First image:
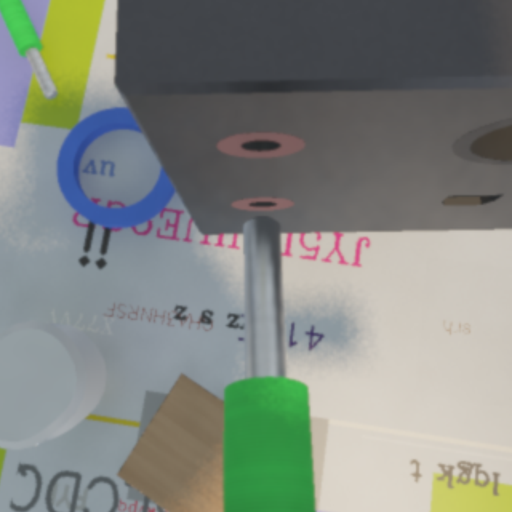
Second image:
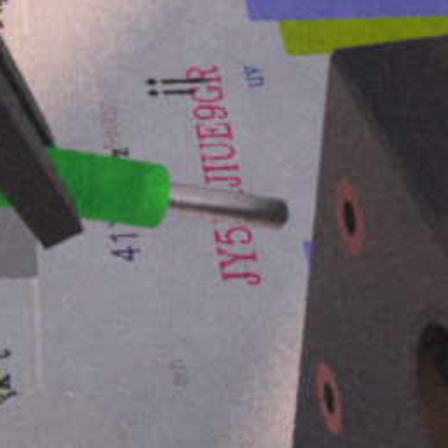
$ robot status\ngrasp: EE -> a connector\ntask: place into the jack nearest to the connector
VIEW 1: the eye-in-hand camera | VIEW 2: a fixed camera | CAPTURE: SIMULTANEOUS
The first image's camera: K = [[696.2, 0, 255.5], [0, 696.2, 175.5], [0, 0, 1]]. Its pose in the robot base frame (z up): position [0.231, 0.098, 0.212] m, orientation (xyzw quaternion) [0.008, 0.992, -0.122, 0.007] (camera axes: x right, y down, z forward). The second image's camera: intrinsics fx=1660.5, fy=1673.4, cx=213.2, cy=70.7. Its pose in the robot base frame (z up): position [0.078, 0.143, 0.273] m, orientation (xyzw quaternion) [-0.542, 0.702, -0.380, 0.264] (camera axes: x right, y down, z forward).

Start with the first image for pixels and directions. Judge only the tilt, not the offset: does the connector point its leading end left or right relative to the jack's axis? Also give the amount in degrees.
0°
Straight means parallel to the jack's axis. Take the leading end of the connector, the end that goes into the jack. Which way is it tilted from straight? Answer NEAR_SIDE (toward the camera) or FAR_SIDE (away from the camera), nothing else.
FAR_SIDE
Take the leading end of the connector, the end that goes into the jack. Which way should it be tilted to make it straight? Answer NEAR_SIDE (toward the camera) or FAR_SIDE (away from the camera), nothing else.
NEAR_SIDE
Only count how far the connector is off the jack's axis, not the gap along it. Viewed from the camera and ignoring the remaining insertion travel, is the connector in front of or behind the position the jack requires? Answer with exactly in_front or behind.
in_front
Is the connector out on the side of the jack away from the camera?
No
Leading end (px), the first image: (262, 222)
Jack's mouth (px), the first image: (261, 145)
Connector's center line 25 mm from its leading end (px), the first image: (268, 471)
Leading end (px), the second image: (283, 215)
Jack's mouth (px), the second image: (349, 217)
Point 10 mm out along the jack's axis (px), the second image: (276, 229)
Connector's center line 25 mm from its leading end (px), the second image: (103, 188)
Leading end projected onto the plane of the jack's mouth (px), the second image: (351, 204)
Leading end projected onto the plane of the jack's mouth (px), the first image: (260, 140)
